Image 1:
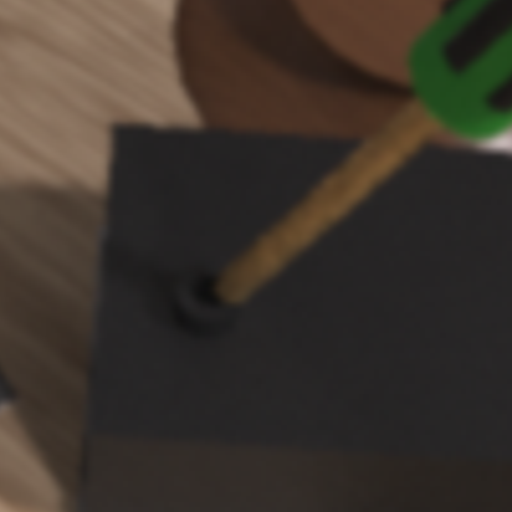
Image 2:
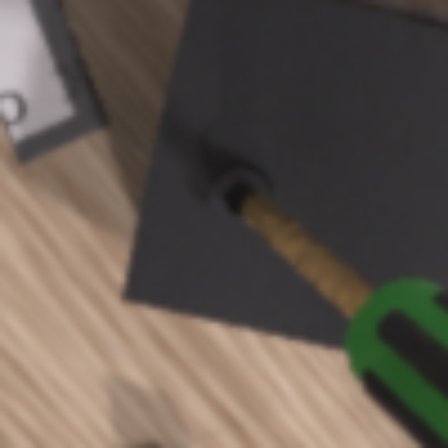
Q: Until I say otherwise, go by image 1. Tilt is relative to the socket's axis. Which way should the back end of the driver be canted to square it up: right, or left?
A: It should be canted left.
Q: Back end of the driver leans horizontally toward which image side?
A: Right
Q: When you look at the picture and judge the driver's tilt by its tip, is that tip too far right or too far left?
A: The tip is too far left.
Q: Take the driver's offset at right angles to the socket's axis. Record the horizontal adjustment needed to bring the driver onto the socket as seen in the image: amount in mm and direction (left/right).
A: 2.8 mm left
